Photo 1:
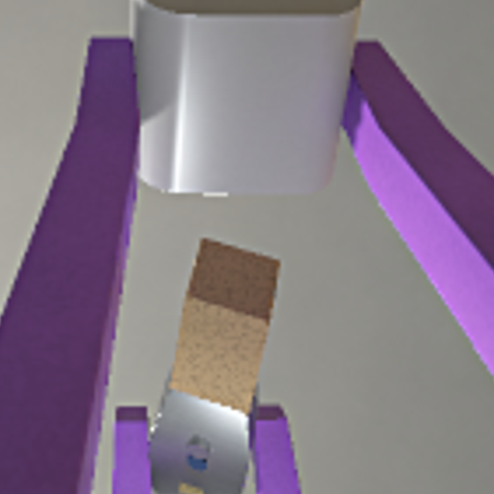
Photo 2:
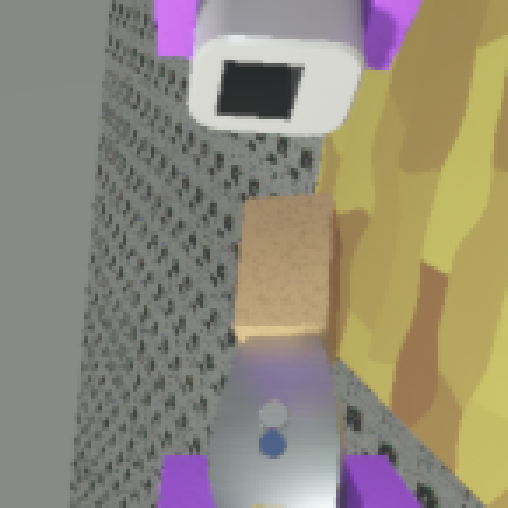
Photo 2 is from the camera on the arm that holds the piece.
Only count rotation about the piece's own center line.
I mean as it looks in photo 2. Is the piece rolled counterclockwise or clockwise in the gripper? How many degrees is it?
Counterclockwise, 17 deg
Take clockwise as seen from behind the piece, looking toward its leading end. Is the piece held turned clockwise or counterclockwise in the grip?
Counterclockwise
